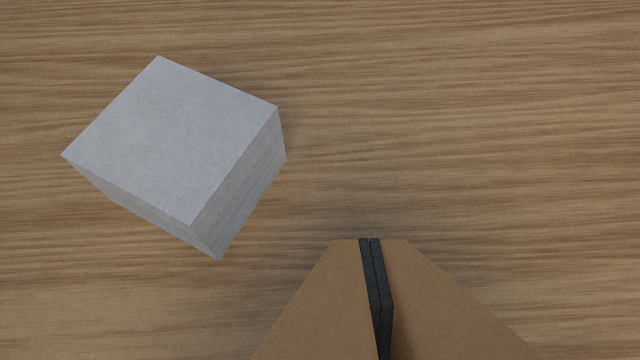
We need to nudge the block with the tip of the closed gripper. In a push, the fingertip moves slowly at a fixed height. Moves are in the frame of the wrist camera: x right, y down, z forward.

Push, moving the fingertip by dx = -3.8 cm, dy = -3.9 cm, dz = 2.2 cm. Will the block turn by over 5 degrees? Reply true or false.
true
